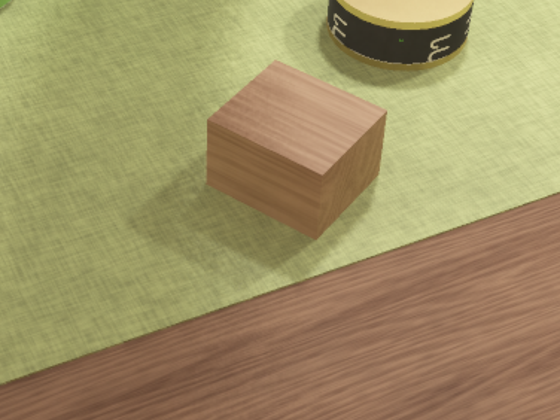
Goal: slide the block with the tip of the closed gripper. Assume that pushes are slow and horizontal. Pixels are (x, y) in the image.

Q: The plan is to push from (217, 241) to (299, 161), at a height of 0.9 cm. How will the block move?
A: It slides along with almost no turn.
